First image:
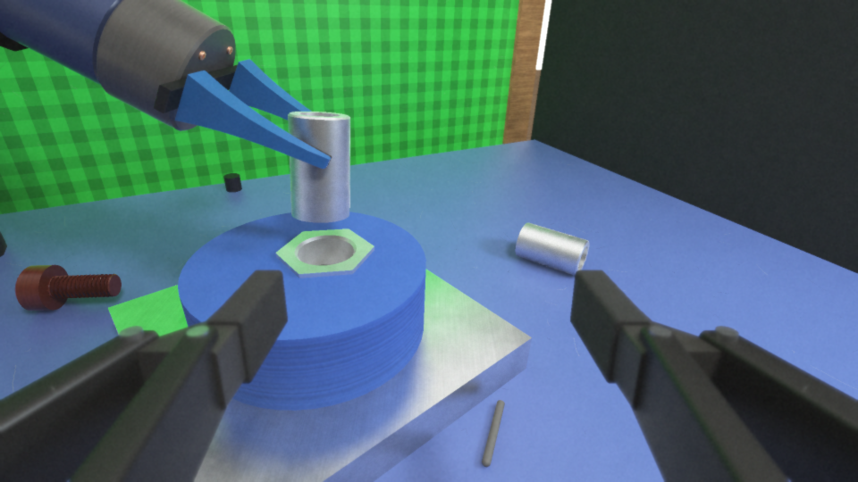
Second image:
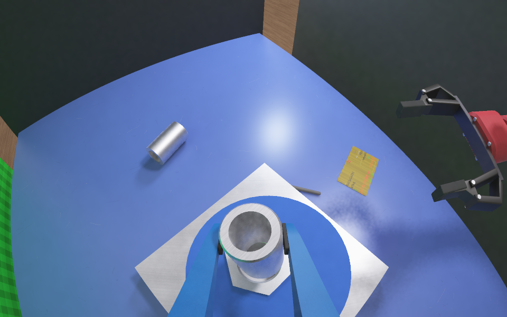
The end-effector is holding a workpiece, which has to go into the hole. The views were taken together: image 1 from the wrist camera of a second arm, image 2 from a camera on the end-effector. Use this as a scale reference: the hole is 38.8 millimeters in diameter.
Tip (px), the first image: x=320, y=213
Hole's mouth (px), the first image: x=325, y=249
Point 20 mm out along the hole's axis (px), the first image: x=323, y=224
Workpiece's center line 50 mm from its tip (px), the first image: x=319, y=138
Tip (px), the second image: x=260, y=256
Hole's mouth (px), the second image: x=259, y=261
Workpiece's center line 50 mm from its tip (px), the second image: x=253, y=238
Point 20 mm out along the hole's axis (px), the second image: x=260, y=256
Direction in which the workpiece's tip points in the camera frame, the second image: [0.13, 0.60, 0.79]
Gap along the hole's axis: 27 mm
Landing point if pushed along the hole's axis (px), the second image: x=259, y=262
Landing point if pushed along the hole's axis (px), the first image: x=324, y=249
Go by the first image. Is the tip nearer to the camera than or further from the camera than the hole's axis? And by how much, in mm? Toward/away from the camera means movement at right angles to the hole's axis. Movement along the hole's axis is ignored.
Further, 1 mm
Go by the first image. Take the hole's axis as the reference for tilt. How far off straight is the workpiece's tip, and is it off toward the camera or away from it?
8°, toward the camera
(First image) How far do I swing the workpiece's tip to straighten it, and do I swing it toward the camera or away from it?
8°, away from the camera
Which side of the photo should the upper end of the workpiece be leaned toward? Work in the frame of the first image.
The left.
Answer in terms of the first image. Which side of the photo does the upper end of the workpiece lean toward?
The right.
